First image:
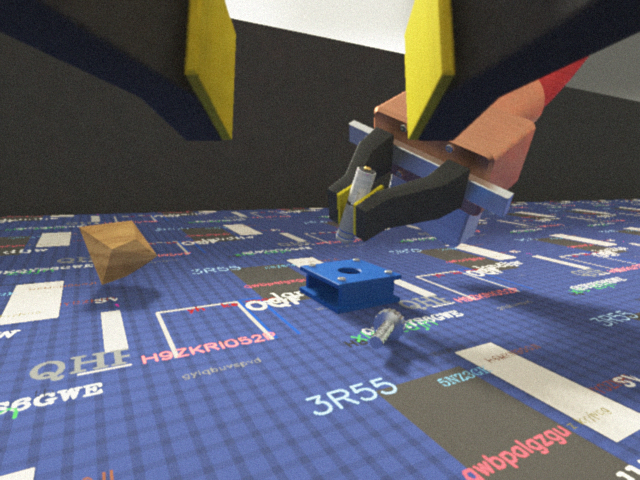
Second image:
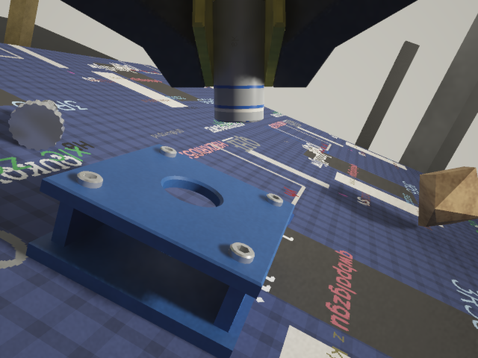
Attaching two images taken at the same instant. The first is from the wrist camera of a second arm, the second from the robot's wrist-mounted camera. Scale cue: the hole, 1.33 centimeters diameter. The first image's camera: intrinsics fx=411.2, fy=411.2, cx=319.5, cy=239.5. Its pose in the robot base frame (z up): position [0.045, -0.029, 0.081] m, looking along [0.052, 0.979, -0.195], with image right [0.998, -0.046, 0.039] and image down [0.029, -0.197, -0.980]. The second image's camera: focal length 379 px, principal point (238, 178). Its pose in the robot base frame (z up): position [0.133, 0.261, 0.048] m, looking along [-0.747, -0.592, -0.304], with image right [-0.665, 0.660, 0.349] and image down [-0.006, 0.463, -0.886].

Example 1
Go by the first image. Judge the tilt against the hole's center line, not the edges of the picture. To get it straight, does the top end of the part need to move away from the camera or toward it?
Away
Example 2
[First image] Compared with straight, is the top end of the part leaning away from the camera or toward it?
Toward
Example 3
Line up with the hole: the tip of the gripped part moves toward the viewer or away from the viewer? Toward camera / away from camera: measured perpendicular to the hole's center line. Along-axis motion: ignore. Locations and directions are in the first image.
Toward
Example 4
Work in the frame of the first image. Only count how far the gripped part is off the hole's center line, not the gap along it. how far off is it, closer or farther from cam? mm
farther, 1 mm
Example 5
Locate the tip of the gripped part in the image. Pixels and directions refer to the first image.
(344, 239)
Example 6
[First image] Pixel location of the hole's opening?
(349, 270)
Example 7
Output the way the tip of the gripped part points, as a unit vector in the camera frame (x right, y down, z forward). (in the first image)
[-0.25, 0.85, 0.45]
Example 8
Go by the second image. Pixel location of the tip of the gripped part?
(239, 120)
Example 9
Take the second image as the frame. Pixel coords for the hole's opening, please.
(192, 190)
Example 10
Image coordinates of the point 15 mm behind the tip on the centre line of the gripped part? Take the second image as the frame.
(239, 45)
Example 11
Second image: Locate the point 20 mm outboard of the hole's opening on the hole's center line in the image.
(223, 106)
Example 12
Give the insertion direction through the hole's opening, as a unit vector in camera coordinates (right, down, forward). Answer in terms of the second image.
[-0.35, 0.89, 0.30]
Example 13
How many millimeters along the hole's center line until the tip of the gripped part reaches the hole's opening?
18 mm
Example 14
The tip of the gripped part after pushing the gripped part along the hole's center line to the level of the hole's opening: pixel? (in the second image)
(211, 194)
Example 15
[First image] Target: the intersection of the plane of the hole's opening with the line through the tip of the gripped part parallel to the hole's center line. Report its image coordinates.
(342, 269)
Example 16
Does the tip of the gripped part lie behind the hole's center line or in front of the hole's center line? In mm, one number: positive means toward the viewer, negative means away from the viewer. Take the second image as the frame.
-2
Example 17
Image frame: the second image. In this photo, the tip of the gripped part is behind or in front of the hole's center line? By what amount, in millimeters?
2 mm behind
